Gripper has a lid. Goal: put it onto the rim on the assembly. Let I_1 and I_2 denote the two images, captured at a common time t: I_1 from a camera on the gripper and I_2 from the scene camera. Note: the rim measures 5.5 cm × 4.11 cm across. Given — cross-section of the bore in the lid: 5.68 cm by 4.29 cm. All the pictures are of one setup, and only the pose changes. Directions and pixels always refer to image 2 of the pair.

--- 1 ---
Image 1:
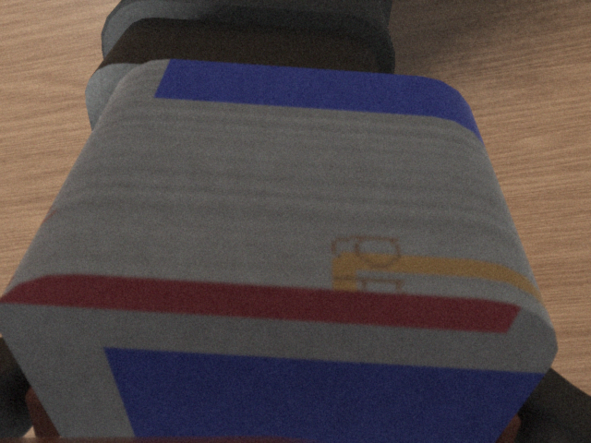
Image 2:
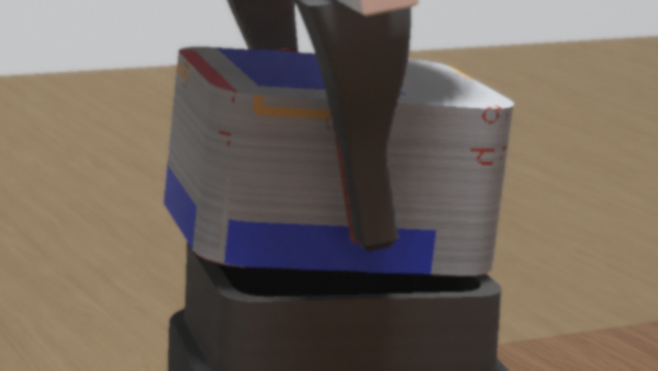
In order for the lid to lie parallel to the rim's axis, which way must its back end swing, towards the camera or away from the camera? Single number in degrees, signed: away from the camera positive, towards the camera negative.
-1
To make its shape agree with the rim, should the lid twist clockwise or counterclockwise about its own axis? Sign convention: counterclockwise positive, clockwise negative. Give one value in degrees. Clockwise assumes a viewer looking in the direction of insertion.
0
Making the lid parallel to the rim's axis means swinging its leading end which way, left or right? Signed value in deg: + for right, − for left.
4
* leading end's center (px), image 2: [321, 233]
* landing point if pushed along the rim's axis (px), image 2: [320, 250]
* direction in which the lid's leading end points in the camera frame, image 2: [-0.08, 0.99, 0.14]

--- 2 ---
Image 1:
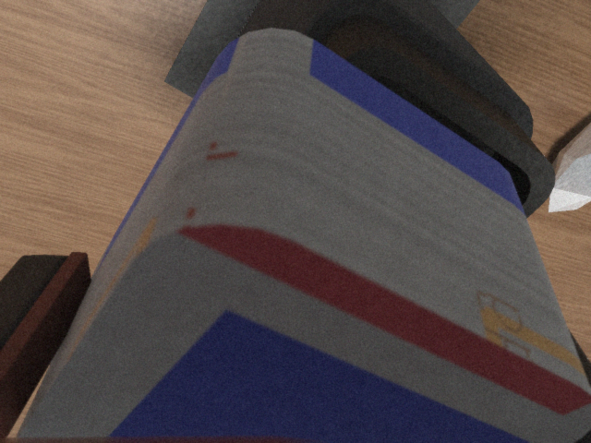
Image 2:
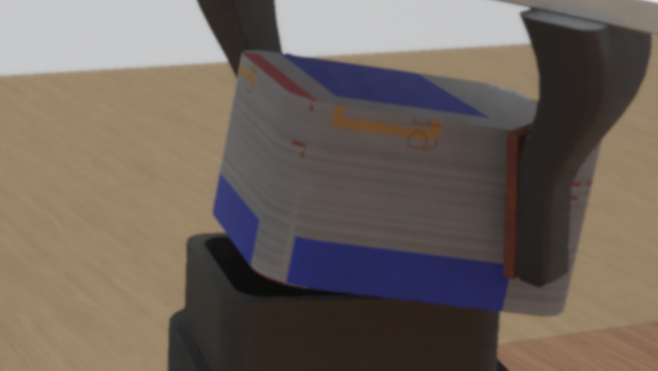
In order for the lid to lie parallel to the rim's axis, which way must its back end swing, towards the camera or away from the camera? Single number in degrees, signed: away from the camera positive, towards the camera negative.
-2
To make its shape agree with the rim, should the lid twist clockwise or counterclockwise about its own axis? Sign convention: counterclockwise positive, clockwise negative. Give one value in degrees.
-1
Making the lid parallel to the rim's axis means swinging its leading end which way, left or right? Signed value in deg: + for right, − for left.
8
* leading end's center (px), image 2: [380, 259]
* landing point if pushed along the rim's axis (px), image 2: [379, 282]
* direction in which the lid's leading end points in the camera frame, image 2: [-0.17, 0.98, 0.13]

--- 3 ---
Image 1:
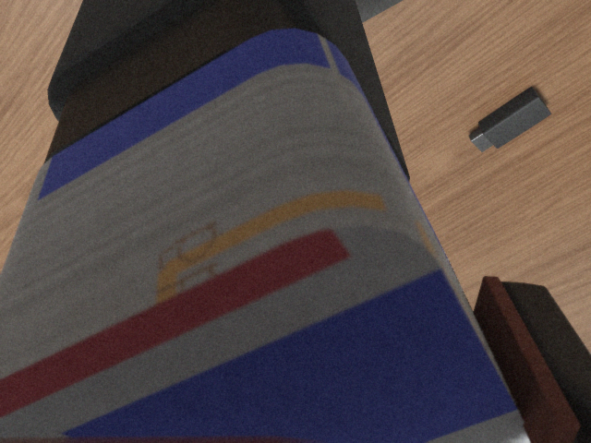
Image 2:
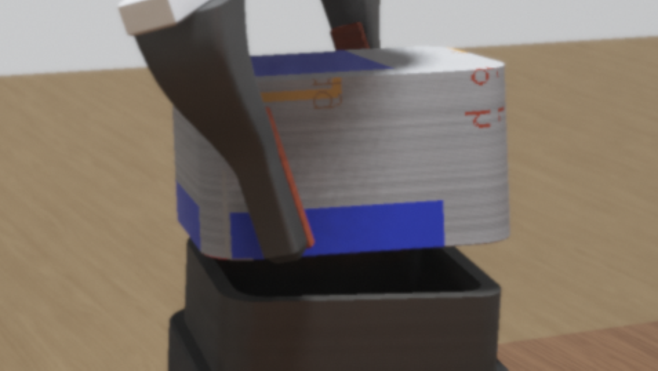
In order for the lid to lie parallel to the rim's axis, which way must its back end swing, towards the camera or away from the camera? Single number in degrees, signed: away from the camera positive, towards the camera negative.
-5
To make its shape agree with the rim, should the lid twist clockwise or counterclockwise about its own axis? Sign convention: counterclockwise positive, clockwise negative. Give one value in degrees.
2
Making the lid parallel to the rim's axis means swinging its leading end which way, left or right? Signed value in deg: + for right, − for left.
-5
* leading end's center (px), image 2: [336, 226]
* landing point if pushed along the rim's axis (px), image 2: [334, 256]
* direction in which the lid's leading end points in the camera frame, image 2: [0.05, 1.00, 0.05]
